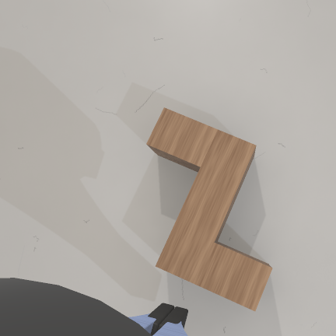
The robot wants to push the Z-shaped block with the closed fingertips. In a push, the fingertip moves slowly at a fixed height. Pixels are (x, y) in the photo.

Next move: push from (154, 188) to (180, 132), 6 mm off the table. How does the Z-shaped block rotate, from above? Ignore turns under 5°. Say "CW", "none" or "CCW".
CW
